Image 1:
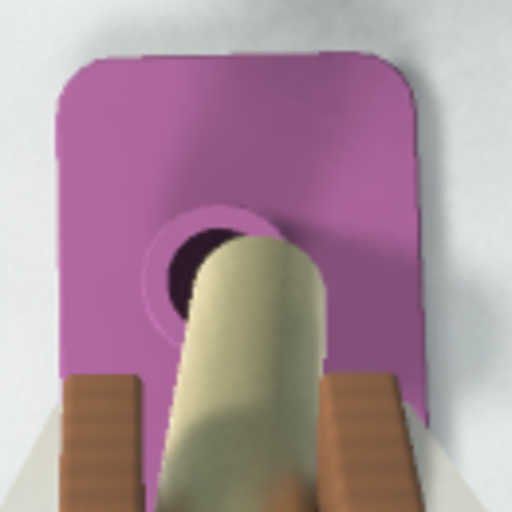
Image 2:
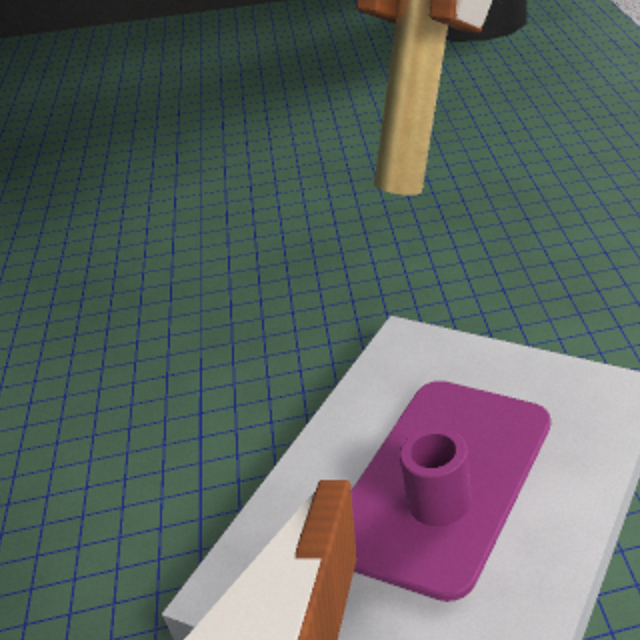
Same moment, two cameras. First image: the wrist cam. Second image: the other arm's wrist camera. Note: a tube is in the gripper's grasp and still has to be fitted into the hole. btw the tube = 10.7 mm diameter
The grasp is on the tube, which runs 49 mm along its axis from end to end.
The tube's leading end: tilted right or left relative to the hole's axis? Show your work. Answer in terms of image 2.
Leading end at [397, 187]
30 mm back along its center line: [418, 49]
If it were straight, that would be at [381, 57]
The difference has a component of 38.8 px right
At about 4.89 px/mm, that's 38.8 / 4.89 = 7.9 mm
Its back end leans asin(7.9 / 30) = 15° that way, so its leading end points left
Answer: Left

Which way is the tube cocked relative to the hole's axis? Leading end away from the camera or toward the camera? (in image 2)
Toward

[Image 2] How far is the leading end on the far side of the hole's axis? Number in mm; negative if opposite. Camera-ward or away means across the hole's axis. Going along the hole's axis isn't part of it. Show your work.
Leading end at [397, 187], hole at [433, 450]
Gap along the axis ≈ 85.8 mm
Pushed straight in, it lands at [432, 452]
Its miss has a component of 1.4 px toward the camera
Scale that way ≈ 2.62 px/mm
Offset = 1.4 / 2.62 = 0.5 mm
Answer: -0.5

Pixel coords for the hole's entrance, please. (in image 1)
[220, 281]

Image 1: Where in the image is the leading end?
[259, 297]

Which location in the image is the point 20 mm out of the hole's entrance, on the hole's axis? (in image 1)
[227, 285]

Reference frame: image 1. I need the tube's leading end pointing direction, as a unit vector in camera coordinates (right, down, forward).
[0.11, -0.24, 0.97]

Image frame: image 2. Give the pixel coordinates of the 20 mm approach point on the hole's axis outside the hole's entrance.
[426, 399]

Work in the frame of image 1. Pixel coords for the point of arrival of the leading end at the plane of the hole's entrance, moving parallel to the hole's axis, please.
[220, 276]
